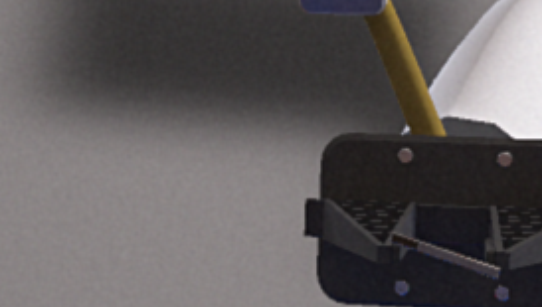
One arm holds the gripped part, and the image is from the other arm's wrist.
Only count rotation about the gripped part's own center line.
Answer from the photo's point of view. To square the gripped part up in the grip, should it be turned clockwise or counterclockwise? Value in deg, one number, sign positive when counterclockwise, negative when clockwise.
16

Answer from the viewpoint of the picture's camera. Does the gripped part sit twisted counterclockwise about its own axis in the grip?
no
